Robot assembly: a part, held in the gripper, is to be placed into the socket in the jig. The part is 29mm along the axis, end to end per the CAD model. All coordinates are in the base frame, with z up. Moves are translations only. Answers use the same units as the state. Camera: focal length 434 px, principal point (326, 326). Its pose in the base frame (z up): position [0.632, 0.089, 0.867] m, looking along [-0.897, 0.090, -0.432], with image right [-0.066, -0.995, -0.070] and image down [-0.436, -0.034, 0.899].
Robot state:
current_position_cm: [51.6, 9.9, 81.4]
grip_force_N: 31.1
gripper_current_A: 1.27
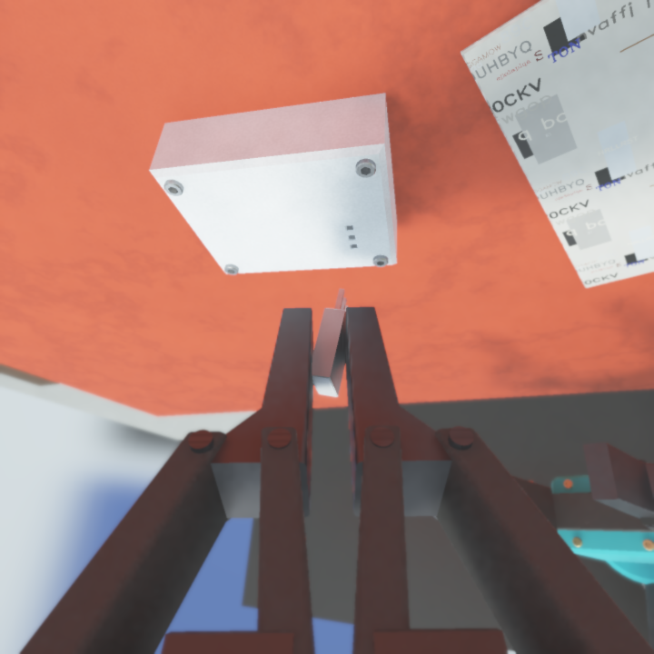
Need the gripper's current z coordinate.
81.4 cm

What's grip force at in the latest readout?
31.1 N

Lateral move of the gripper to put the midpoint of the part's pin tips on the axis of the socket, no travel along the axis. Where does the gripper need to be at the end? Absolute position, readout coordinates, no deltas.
[51.4, 9.8, 81.4]
